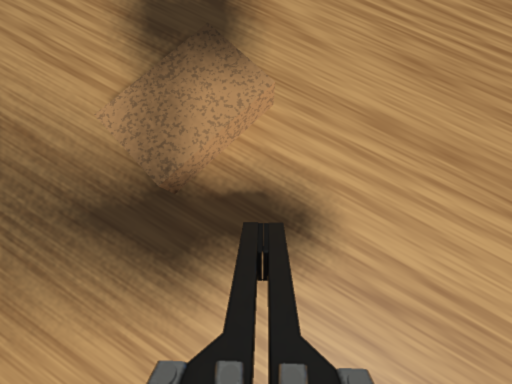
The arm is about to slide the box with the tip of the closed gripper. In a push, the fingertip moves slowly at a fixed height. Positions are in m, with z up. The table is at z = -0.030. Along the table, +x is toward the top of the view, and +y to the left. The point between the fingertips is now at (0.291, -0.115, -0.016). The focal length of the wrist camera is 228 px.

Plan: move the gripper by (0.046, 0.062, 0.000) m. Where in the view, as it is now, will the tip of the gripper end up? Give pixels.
(142, 147)

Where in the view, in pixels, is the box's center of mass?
(191, 109)

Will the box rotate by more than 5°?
Yes
